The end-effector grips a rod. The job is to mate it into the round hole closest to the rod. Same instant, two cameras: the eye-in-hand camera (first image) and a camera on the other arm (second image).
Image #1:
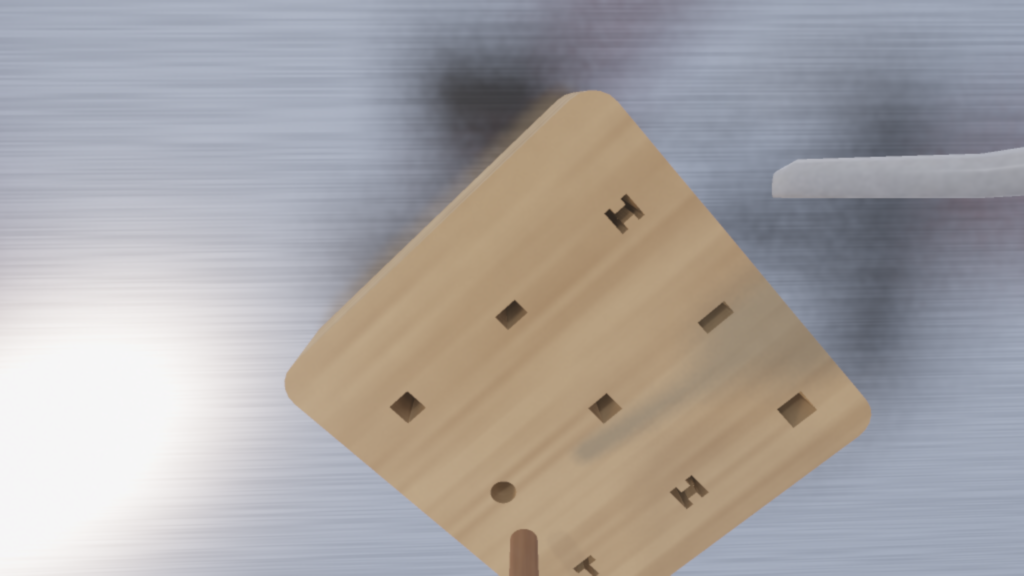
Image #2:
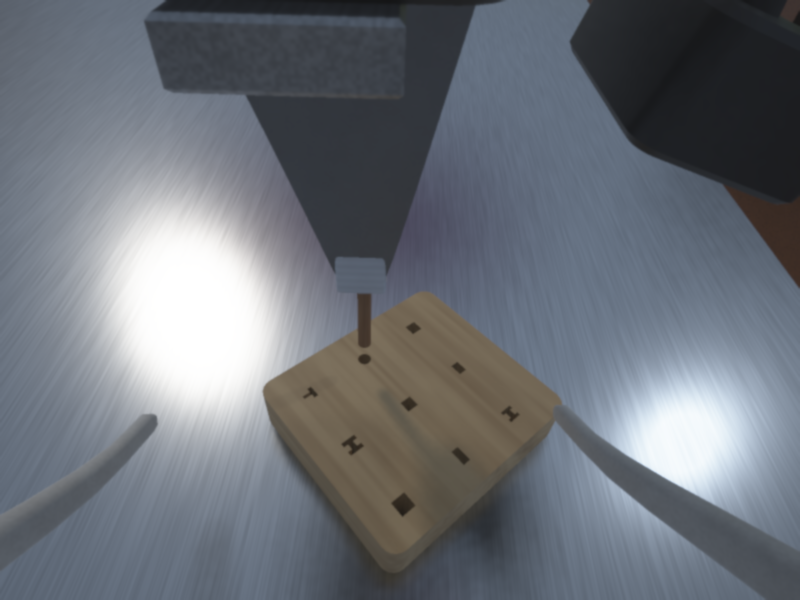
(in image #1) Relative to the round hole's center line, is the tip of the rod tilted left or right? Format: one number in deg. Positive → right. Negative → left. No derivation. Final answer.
3
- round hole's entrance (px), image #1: (503, 492)
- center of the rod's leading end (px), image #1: (523, 540)
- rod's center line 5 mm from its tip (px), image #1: (523, 564)
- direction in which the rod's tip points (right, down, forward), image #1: [0.02, -0.30, 0.95]
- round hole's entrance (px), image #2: (364, 359)
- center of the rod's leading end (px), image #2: (364, 343)
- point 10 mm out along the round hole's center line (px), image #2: (364, 340)
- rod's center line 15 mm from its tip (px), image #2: (364, 309)
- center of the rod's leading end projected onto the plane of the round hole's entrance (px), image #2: (364, 365)
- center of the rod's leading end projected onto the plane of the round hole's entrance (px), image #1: (519, 490)
